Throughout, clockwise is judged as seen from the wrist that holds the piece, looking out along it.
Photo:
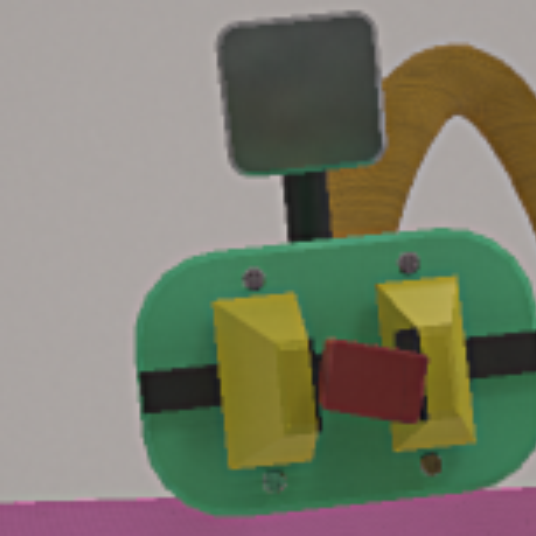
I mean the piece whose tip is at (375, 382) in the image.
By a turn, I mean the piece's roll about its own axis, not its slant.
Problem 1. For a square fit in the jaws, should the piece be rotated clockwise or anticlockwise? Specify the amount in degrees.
15.6° clockwise
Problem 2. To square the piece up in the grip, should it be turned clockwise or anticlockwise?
Clockwise
